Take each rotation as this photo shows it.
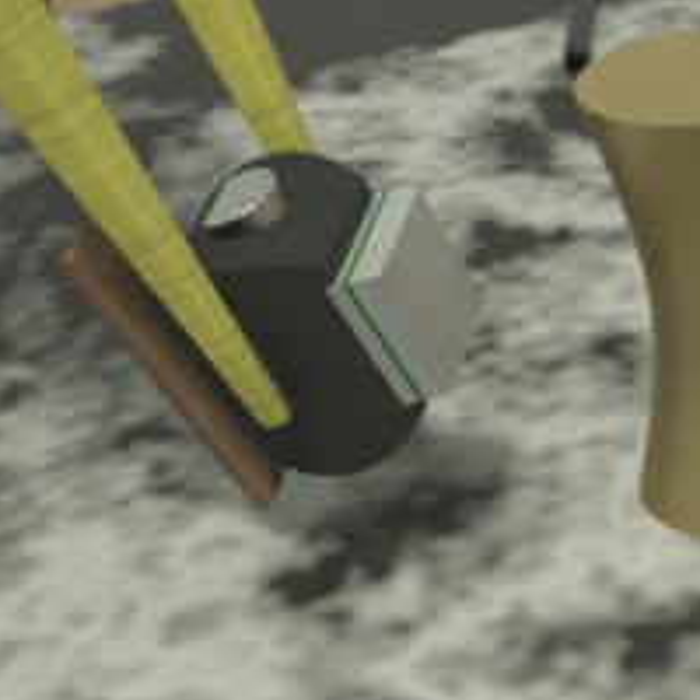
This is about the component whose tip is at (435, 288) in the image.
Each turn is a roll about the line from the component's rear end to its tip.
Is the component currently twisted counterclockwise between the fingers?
Yes
